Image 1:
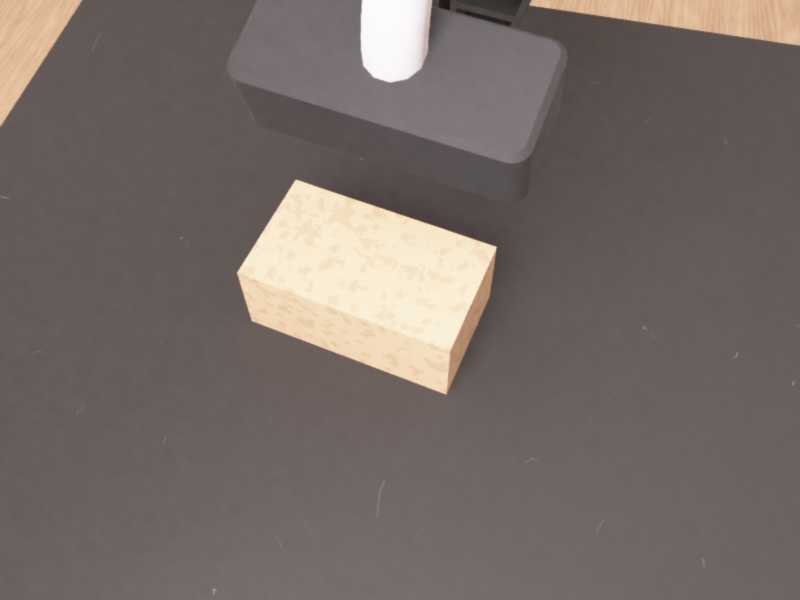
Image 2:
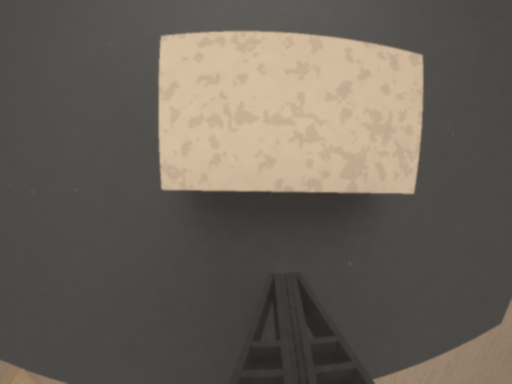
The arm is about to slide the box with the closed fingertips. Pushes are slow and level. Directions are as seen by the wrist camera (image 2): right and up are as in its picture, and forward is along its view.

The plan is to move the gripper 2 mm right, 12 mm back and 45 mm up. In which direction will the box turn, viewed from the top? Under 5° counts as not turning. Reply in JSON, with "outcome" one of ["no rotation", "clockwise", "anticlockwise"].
{"outcome": "no rotation"}

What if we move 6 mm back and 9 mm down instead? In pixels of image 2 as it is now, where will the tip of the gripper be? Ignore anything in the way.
(284, 317)
